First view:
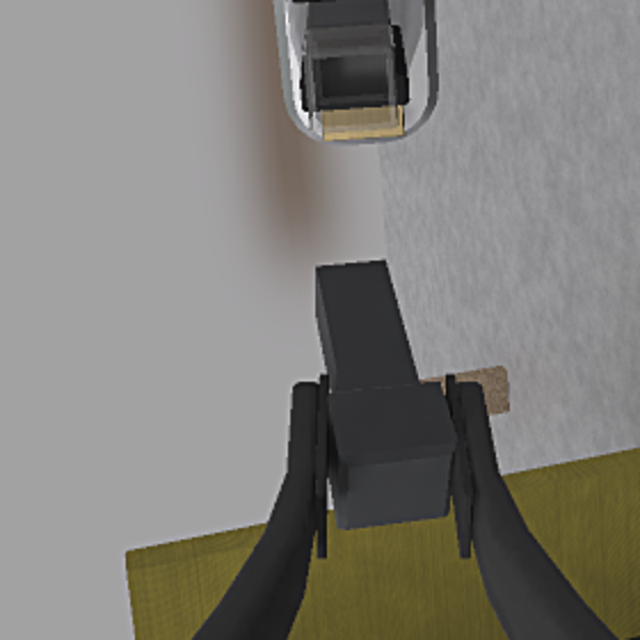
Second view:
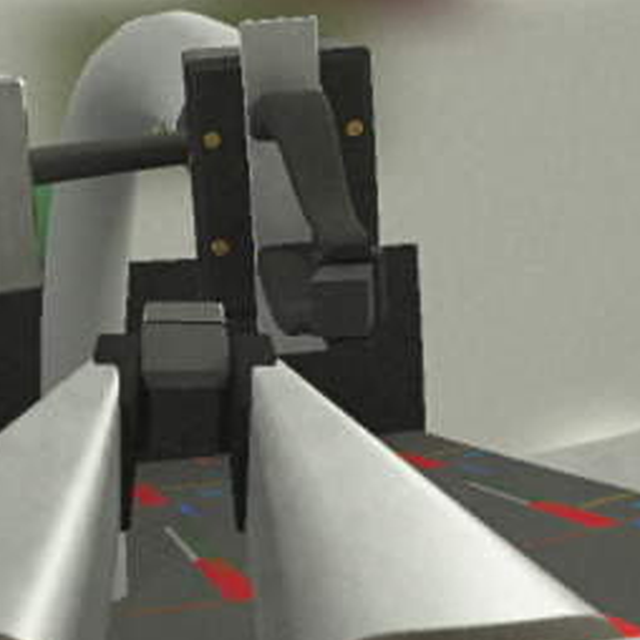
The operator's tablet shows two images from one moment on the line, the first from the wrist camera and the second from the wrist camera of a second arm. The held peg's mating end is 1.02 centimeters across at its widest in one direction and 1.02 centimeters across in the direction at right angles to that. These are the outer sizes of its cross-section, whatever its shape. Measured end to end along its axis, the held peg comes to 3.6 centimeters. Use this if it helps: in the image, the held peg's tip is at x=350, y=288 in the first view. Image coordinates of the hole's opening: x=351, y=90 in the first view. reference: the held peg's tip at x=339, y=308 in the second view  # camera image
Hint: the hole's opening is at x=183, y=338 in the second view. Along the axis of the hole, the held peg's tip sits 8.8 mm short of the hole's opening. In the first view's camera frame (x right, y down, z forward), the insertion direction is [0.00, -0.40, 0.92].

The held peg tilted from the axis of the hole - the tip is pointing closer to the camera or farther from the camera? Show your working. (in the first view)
Tip at x=350, y=288
30 mm back along its center line: x=389, y=455
If it were straight, that would be at x=352, y=419
The difference has a component of 42.8 px farther from the camera
At about 6.52 px/mm, that's 42.8 / 6.52 = 6.6 mm
Its rear end leans asin(6.6 / 30) = 13° that way, so its tip points closer to the camera
Final answer: Closer
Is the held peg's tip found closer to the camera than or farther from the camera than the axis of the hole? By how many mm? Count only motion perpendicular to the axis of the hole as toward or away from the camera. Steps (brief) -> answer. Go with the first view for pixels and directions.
The first view: tip at x=350, y=288, hole at x=351, y=90
The second view: tip at x=339, y=308, hole at x=183, y=338
Let g be the gap along the axis, d the offset away from the first view's camera, and s the offset to the right in the first view
s ≈ -0.7 mm
In the first view it looks 29.0 mm out along the axis: 0.36 g + 0.93 d + 0.01 s = 29.0
In the second view it looks 27.7 mm across the axis (right is positive): 1.0 d + 0.04 s = 27.7
Solving: g = 8.9 mm, d = 27.7 mm
Final answer: Farther, 27.7 mm
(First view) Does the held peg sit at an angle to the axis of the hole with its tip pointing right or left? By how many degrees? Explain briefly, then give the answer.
Tip at x=350, y=288
30 mm back along its center line: x=389, y=455
If it were straight, that would be at x=352, y=419
The difference has a component of 37.1 px right
At about 8.12 px/mm, that's 37.1 / 8.12 = 4.6 mm
Its rear end leans asin(4.6 / 30) = 9° that way, so its tip points left
Final answer: Left, 9°
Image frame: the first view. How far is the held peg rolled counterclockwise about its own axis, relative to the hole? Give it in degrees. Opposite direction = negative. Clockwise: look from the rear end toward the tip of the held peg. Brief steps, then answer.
Across its tip, its midline runs from x=315, y=291 to x=384, y=285
Matched to the hole, that would run from x=315, y=293 to x=384, y=283
So it's rolled about 4° clockwise
Final answer: -4
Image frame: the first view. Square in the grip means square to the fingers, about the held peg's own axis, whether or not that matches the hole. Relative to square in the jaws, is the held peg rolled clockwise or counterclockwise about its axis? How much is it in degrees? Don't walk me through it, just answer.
Clockwise, 1°
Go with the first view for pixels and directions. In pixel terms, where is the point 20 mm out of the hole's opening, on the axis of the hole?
x=352, y=147
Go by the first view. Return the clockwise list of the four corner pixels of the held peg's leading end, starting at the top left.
x=315, y=266, x=385, y=259, x=383, y=309, x=315, y=316
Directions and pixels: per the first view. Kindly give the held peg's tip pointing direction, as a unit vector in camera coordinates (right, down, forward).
[-0.16, -0.59, 0.80]
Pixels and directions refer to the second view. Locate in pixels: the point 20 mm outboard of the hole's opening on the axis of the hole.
x=183, y=303
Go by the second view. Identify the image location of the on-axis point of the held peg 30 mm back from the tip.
x=350, y=285
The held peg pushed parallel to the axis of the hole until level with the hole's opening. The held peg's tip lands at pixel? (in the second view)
x=347, y=324
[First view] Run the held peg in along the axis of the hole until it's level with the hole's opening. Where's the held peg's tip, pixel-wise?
x=349, y=258
